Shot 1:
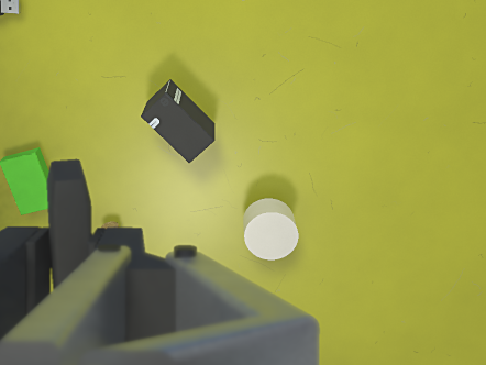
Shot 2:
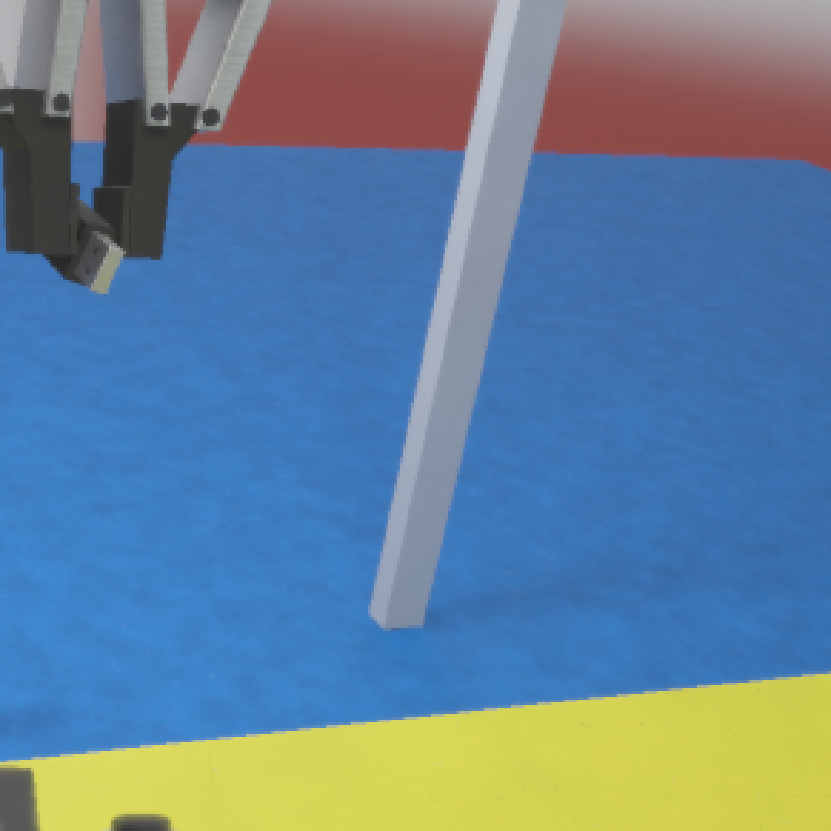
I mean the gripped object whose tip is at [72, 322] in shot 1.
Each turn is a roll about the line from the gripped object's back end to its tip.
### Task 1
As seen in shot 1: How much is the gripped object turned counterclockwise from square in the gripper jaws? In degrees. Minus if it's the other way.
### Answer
15.2
